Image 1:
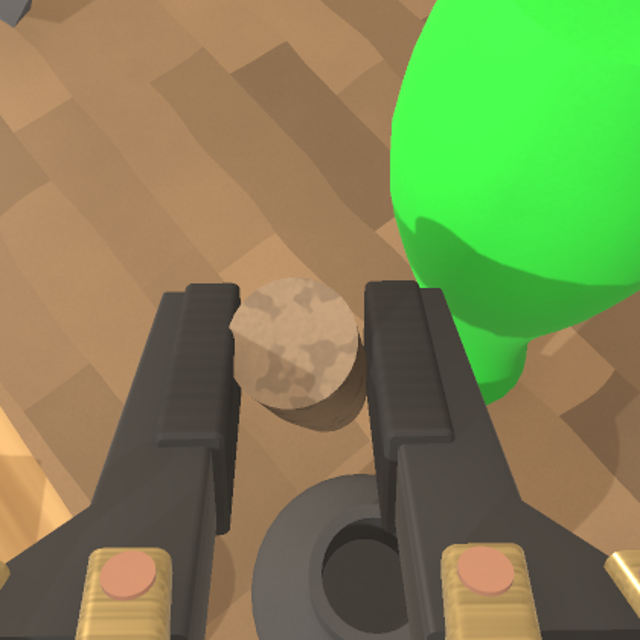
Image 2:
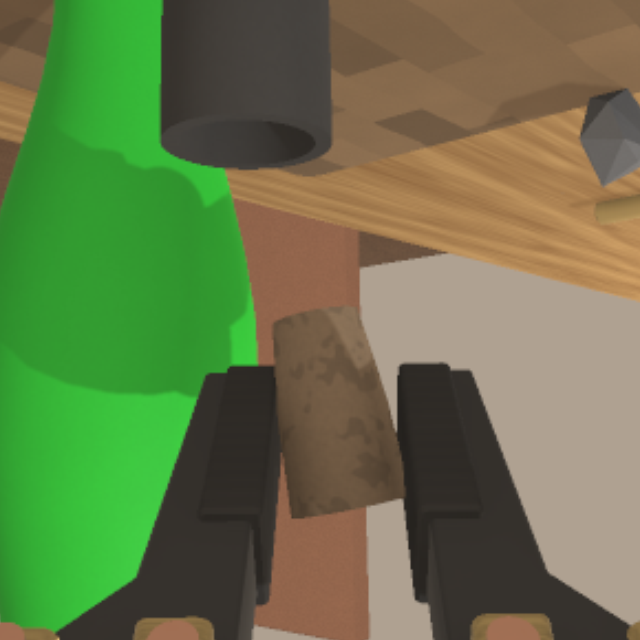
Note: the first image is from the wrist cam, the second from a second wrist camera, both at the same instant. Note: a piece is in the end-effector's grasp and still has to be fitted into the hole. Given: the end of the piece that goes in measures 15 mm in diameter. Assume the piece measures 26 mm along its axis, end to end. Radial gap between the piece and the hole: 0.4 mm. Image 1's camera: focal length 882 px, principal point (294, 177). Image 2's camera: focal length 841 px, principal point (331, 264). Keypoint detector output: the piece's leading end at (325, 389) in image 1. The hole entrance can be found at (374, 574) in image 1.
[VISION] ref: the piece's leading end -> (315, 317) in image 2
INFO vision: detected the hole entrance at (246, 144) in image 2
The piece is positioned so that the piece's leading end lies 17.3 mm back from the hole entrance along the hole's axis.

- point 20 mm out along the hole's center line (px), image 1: (383, 559)
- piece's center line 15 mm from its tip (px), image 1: (306, 363)
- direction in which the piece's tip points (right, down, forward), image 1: [0.19, 0.43, 0.88]
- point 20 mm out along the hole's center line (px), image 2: (247, 317)
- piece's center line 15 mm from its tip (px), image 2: (335, 426)
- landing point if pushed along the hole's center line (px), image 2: (312, 195)
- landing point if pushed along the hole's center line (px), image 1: (324, 418)
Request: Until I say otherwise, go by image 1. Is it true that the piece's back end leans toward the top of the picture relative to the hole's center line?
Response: no
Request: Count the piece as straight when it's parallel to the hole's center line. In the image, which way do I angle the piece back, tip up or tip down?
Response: Tip down
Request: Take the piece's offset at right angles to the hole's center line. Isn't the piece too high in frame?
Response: Yes
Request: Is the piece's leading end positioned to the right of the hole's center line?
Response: no
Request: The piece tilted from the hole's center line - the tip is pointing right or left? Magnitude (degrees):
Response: right, 9.6°
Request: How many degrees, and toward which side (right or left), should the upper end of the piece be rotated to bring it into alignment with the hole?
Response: 9.6° to the right
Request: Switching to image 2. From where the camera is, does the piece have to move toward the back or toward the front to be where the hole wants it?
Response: front
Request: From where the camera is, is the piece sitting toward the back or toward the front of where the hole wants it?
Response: back
